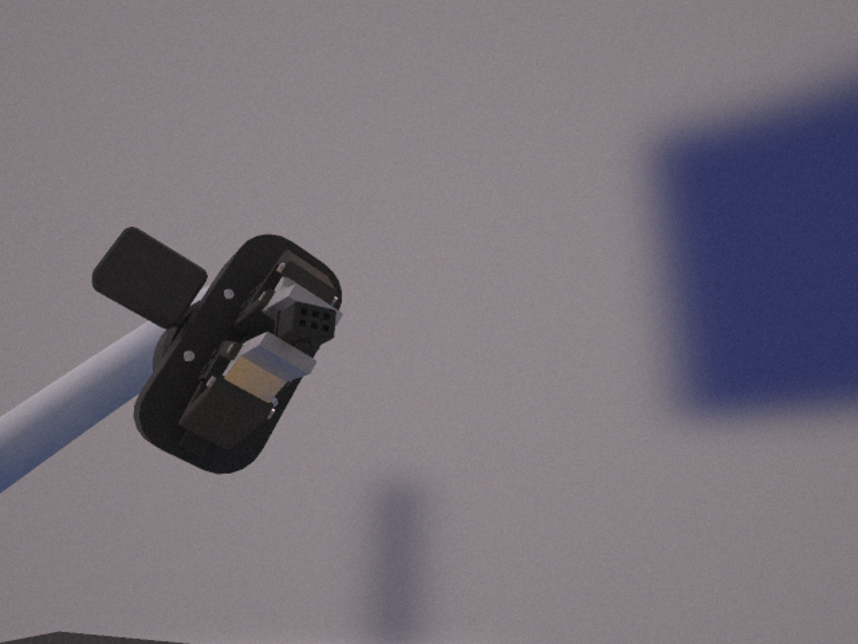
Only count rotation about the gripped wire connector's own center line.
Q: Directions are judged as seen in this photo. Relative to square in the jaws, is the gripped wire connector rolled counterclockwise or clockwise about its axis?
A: counterclockwise
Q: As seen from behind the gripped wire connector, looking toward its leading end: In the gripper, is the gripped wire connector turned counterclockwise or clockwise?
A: clockwise
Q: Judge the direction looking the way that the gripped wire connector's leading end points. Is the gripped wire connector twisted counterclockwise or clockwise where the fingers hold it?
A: clockwise
